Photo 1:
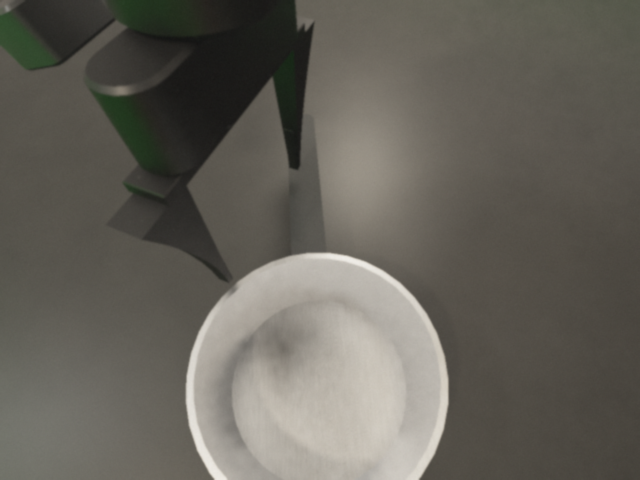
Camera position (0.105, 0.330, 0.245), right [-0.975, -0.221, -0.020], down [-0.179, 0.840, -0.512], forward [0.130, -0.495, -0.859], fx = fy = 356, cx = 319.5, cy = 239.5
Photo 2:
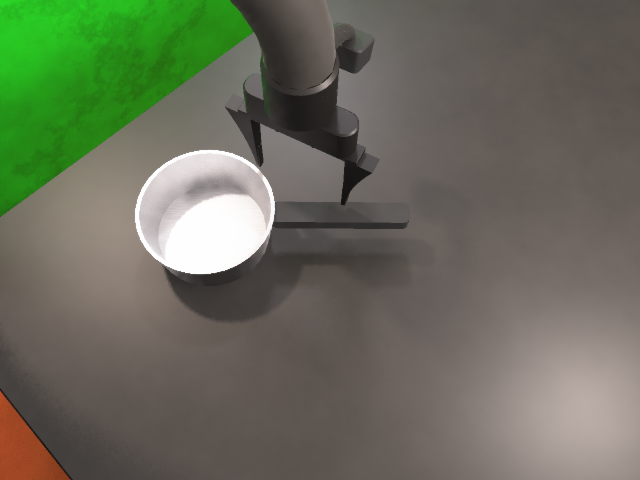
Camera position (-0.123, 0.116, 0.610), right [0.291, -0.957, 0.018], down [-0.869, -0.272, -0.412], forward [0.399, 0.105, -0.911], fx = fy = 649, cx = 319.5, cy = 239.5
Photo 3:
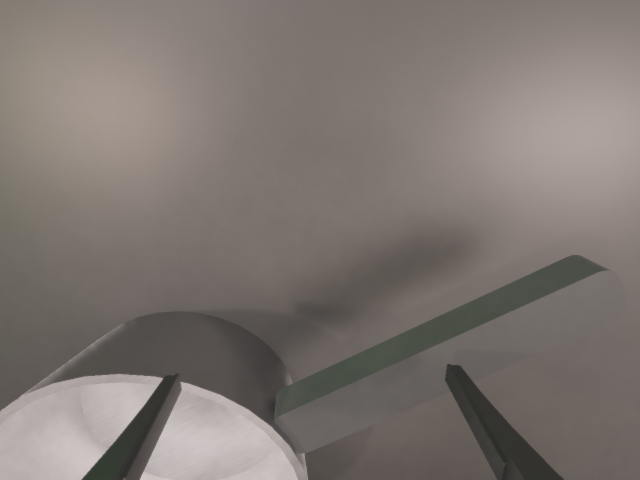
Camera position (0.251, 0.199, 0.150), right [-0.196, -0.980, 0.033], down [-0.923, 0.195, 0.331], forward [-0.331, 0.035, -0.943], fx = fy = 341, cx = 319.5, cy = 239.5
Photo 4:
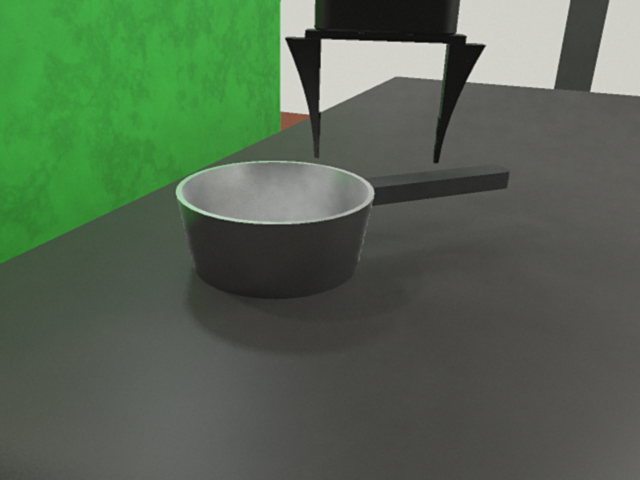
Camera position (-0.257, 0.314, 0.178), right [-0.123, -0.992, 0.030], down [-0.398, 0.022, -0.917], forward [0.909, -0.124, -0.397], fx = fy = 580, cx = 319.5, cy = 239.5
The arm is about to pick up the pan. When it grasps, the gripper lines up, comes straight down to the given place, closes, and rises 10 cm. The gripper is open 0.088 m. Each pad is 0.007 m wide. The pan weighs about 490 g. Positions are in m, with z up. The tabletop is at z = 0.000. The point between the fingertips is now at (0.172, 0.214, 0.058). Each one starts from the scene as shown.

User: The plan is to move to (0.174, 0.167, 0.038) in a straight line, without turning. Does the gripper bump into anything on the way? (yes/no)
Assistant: yes

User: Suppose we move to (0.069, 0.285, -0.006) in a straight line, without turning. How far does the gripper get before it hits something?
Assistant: About 0.010 m

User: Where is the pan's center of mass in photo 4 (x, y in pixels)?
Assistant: (289, 230)
